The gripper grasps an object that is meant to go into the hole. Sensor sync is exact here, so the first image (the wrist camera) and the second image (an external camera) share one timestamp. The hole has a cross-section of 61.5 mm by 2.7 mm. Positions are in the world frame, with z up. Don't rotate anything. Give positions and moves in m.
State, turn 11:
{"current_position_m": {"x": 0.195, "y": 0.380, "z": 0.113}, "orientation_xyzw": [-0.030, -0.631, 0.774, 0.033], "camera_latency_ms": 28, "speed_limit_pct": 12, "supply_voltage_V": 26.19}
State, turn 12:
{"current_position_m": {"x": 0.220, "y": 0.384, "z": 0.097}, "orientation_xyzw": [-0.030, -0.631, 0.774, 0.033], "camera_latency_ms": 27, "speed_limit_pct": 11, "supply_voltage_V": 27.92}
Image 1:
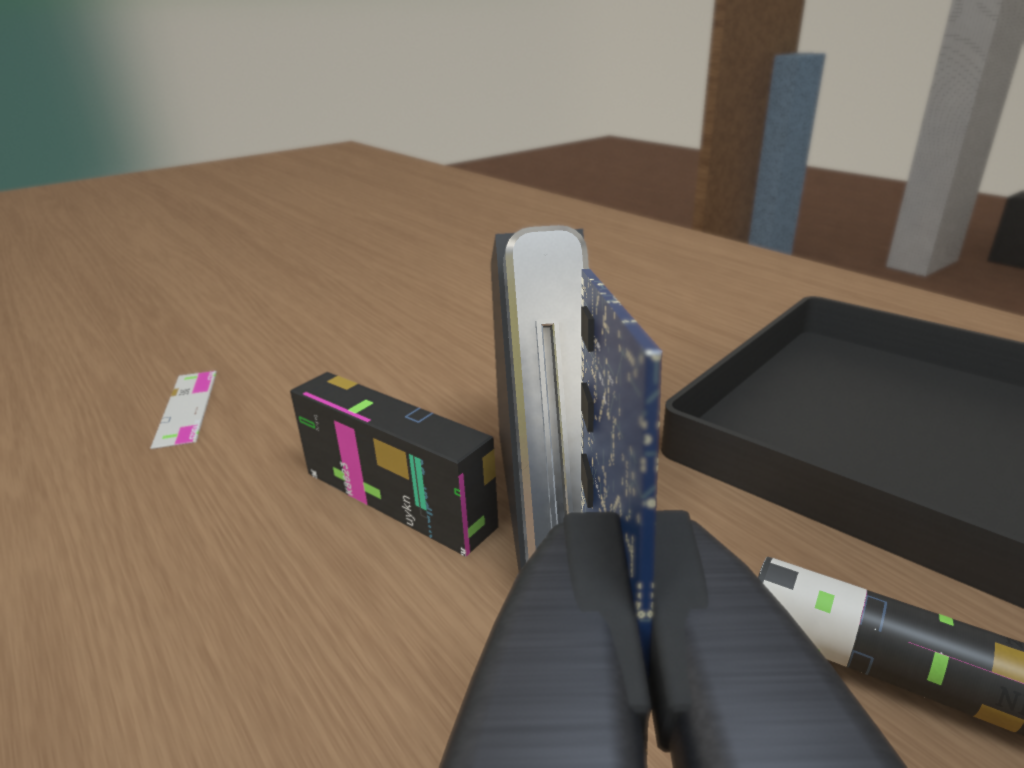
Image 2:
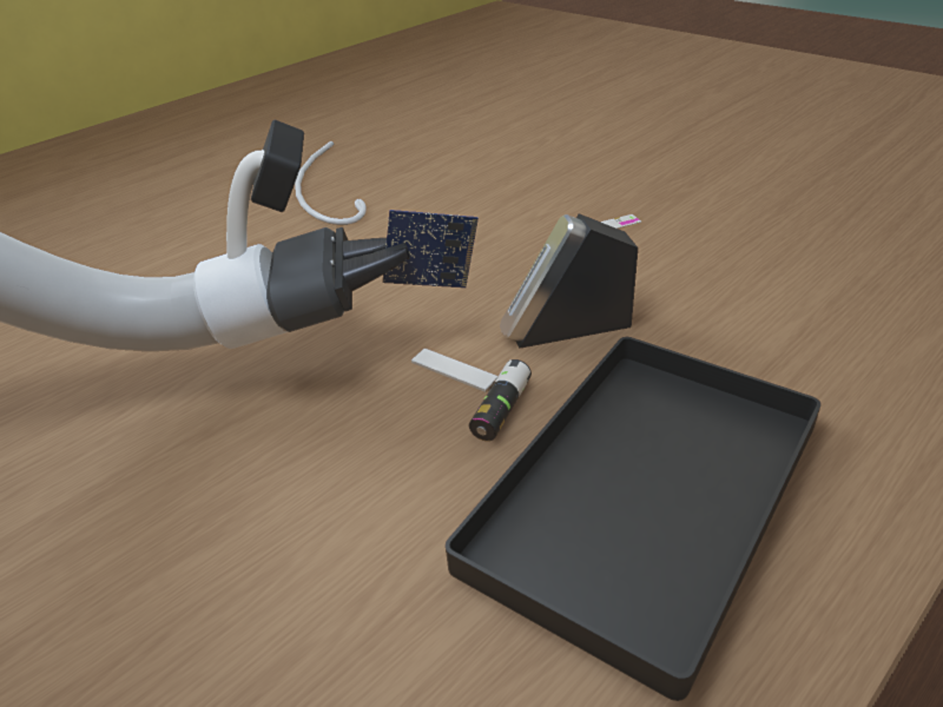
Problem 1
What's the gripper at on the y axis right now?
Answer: 0.384 m
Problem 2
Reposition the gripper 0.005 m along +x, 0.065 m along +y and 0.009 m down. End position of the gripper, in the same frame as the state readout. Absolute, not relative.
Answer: {"x": 0.225, "y": 0.449, "z": 0.088}
